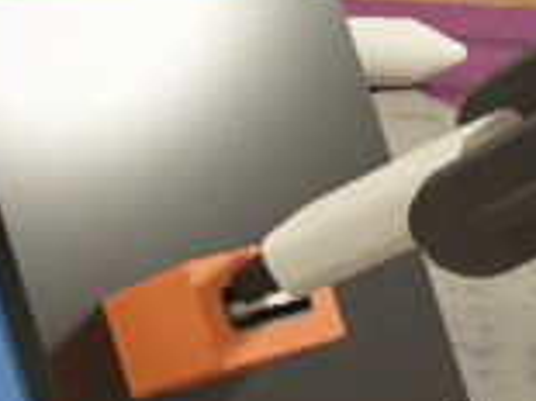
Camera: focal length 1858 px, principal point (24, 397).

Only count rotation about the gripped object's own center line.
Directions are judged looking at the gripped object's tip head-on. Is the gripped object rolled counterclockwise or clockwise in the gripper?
counterclockwise
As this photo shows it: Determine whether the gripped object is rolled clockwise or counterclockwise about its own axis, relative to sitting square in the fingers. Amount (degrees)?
clockwise, 15°
